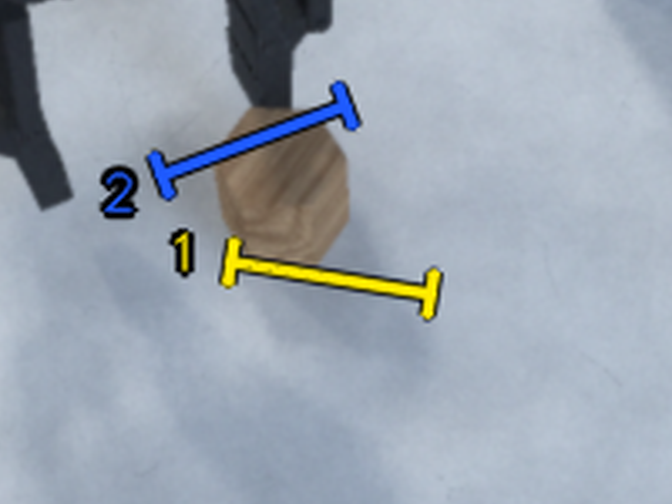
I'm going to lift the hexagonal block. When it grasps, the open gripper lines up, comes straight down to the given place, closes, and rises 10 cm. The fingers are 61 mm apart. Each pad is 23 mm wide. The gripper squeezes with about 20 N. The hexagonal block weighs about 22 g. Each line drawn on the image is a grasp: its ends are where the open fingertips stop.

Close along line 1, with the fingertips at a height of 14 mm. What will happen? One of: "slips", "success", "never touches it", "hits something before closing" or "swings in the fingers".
hits something before closing
